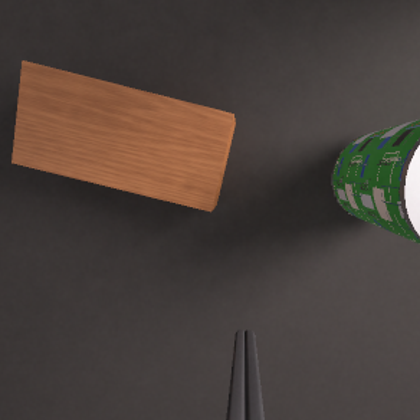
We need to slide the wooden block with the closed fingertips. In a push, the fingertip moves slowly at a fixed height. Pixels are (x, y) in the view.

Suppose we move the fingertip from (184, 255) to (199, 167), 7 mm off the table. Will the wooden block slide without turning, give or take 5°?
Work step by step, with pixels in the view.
In the view, it goes mostly up.
The center of mass is at (132, 141). Projected to the push's height, it's at (138, 143).
The push's line passes right of the center of mass.
Pushing up, right of the center of mass, turns it counterclockwise.
Answer: No.
